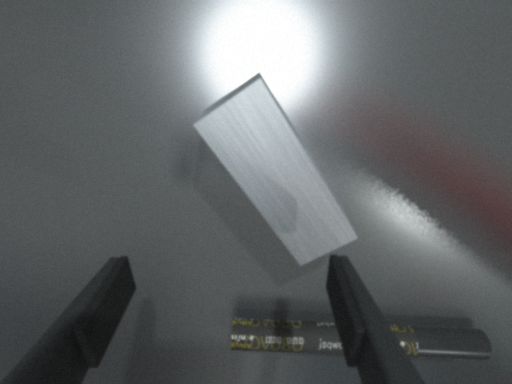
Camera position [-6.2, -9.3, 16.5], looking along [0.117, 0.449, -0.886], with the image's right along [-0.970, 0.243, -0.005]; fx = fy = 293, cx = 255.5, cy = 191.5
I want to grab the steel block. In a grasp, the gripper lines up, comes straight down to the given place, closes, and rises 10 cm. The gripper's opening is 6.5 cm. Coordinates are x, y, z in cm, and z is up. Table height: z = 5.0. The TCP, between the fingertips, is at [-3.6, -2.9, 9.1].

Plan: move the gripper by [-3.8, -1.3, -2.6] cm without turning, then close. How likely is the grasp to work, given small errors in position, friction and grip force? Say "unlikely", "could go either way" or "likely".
unlikely

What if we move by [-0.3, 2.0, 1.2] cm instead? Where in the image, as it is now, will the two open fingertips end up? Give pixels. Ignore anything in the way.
[153, 340] and [352, 339]

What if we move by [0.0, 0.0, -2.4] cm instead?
[154, 231] and [315, 229]
